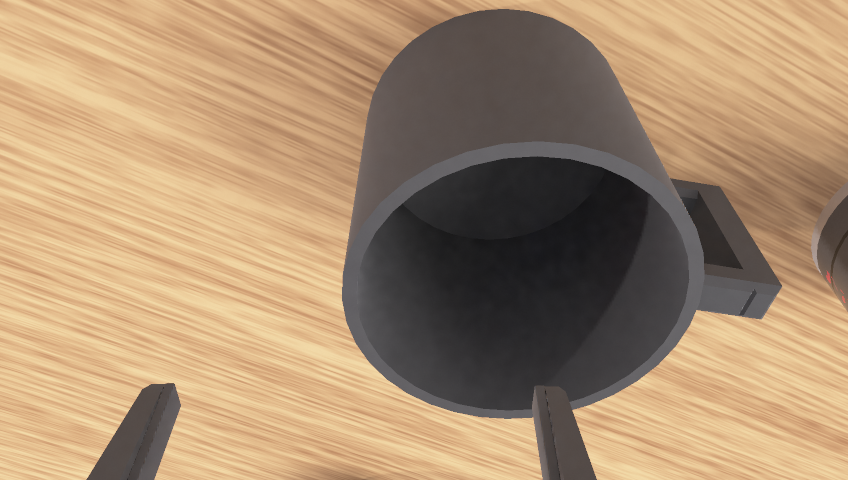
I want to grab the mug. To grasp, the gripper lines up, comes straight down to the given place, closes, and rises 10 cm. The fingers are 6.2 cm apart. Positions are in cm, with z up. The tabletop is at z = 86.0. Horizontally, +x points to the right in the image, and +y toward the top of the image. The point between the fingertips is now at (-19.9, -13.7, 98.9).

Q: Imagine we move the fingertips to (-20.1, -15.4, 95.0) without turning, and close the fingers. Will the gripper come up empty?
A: Yes
